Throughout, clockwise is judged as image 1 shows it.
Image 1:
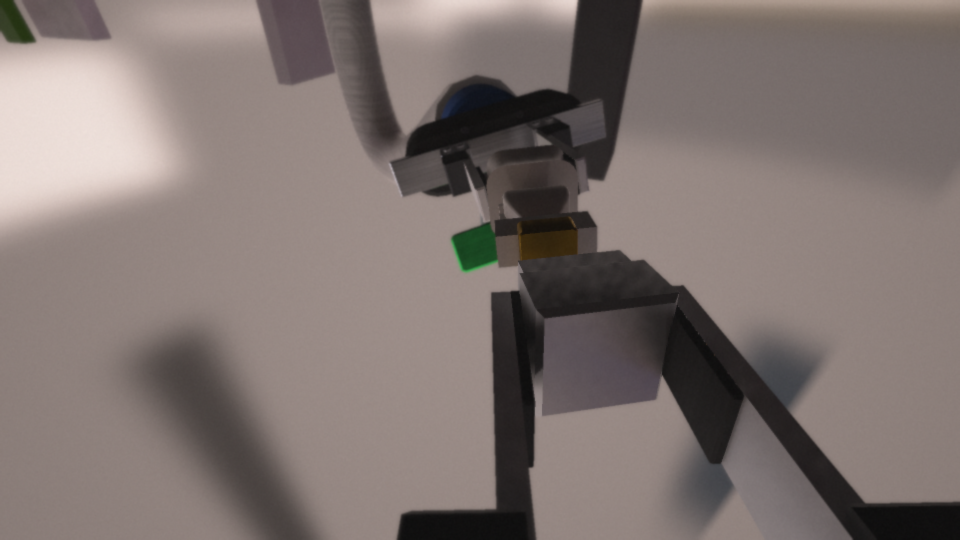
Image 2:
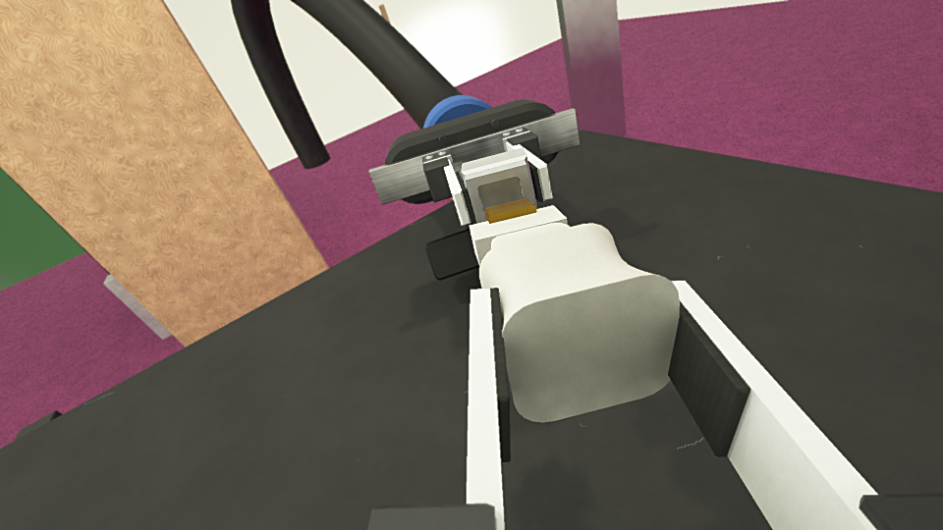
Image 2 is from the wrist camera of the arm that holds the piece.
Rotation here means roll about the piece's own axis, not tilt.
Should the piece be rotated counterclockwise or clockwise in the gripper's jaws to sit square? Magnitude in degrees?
8 degrees counterclockwise
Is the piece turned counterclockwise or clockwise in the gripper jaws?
clockwise
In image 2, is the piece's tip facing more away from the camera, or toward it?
away
